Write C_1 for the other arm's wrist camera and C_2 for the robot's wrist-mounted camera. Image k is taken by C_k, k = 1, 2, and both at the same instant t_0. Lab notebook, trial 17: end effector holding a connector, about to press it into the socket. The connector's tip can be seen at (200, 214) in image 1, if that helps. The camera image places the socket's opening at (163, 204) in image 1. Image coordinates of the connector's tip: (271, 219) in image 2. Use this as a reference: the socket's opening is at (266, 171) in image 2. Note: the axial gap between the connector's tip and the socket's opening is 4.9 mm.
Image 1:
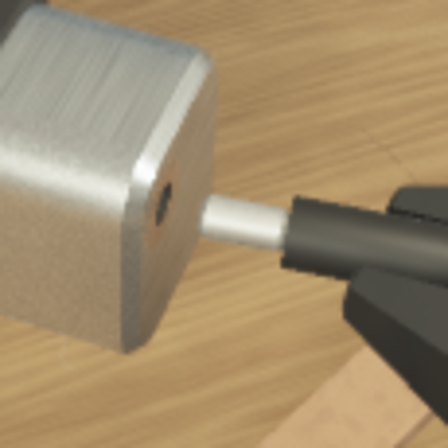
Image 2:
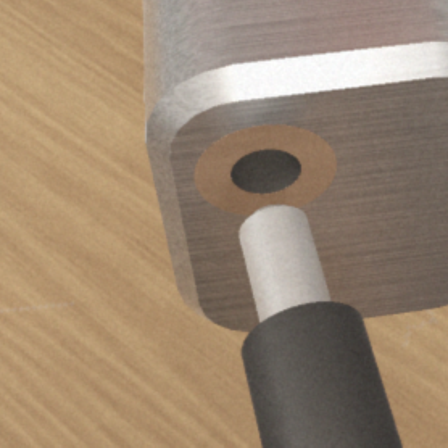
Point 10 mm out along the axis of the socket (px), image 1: (239, 226)
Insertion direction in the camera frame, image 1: [-0.94, -0.28, 0.19]
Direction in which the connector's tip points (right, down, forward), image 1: [-0.98, -0.19, 0.11]
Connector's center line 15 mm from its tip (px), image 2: (316, 387)
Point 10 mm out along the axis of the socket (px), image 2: (277, 274)
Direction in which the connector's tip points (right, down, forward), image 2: [-0.27, -0.66, 0.70]
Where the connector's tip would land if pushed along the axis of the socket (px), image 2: (266, 170)
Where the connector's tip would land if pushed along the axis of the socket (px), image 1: (163, 203)

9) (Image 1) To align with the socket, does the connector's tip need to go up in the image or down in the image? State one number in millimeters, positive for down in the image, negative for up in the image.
+0.1
